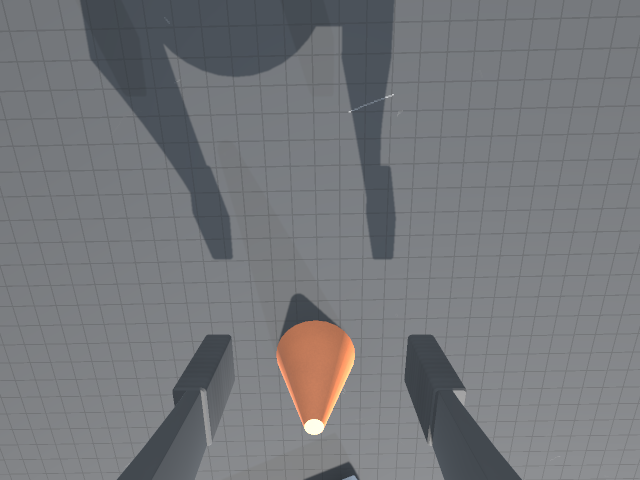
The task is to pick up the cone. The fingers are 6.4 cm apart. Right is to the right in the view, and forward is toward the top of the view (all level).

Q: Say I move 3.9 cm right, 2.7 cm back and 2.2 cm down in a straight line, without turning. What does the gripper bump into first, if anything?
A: The cone
